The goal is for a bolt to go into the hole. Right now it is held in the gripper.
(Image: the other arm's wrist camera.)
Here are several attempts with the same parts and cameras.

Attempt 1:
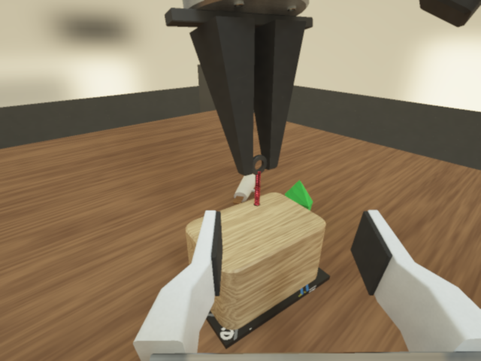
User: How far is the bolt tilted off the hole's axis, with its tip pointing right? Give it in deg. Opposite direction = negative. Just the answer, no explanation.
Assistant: 0
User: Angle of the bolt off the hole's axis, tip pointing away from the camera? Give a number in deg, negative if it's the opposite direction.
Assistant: 0
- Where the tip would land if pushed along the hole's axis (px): (256, 204)
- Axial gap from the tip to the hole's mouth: 0 mm

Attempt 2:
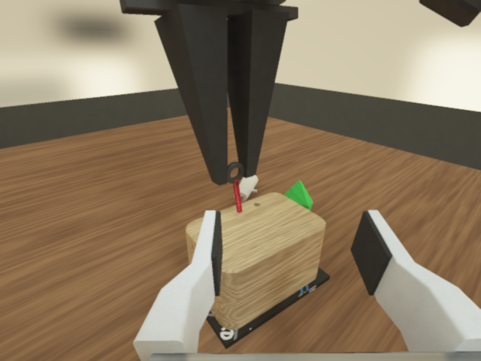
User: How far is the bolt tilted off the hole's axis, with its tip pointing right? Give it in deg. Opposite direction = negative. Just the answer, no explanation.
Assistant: +6
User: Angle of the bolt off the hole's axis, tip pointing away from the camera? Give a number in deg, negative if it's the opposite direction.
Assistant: +8
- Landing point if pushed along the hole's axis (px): (239, 215)
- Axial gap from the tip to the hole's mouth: 3 mm

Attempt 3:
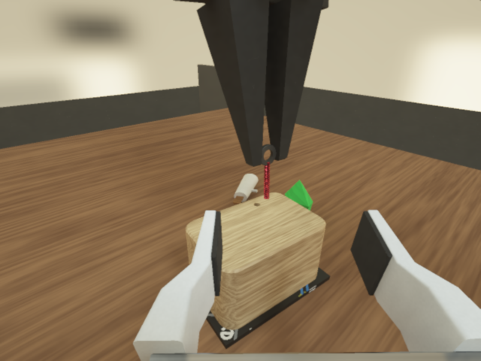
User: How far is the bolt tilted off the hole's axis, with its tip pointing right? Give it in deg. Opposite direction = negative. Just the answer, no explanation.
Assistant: +2
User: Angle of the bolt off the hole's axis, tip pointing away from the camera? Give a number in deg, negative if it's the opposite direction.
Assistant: -2
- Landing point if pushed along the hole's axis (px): (265, 210)
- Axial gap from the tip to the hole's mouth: 10 mm
